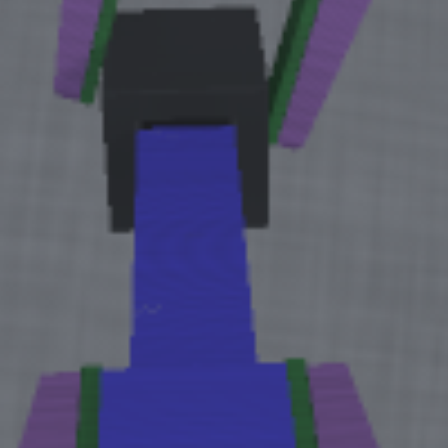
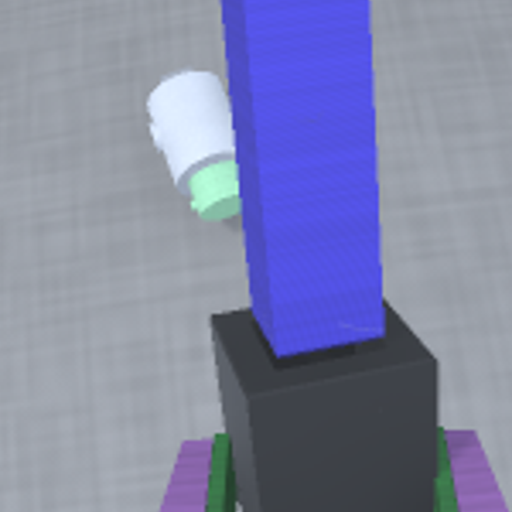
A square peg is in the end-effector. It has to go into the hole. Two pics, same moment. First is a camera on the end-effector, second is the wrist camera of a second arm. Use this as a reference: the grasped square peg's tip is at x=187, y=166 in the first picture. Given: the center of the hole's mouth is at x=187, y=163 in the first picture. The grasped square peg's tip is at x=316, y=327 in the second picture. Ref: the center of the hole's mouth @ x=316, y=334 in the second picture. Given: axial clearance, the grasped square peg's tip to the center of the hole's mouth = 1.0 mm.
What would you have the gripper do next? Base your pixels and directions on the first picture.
It's lined up and straight, so slide it straight in.
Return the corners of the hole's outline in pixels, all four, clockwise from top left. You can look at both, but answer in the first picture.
x=135, y=121, x=236, y=117, x=237, y=203, x=139, y=206
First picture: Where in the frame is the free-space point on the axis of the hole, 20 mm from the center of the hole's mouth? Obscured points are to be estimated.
x=189, y=233
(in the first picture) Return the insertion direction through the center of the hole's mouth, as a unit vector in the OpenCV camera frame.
[-0.04, -0.63, 0.78]
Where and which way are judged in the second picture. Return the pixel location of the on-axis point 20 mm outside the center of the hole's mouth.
x=306, y=195
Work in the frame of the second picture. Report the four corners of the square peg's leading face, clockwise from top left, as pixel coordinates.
x=259, y=317, x=346, y=300, x=376, y=339, x=281, y=357
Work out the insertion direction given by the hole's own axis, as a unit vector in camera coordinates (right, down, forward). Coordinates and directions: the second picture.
[0.06, 0.85, 0.52]
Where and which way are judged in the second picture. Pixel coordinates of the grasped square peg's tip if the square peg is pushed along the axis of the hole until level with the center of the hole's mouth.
x=316, y=334
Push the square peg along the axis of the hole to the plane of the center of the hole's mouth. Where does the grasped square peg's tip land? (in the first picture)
x=187, y=163
